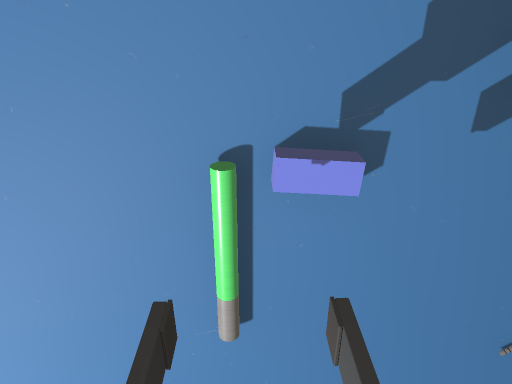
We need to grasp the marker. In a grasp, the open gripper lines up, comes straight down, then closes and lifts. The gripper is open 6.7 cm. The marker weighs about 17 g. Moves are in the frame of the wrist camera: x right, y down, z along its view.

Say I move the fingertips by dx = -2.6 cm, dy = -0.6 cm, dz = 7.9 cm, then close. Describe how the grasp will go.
The fingers miss it, and close on air.

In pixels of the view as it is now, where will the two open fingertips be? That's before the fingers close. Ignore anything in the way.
(162, 266) and (264, 264)

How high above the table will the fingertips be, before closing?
2.0 cm

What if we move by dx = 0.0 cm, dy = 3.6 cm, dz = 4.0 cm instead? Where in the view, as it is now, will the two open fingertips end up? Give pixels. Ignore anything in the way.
(191, 358) and (313, 355)

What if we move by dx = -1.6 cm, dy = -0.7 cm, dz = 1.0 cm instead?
(146, 295) and (289, 293)
